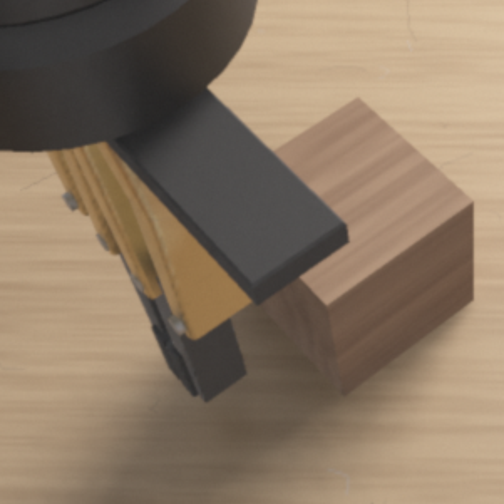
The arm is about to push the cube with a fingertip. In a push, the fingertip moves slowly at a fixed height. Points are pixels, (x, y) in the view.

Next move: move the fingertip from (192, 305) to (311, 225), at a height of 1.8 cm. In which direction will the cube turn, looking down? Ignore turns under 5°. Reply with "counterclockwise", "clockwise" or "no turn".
clockwise
